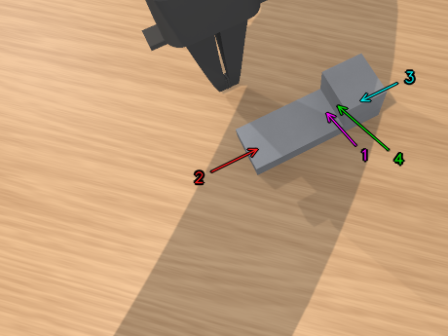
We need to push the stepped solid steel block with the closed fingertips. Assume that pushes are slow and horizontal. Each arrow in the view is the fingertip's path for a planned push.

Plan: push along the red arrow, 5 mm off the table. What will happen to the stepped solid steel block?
It slides along with almost no turn.
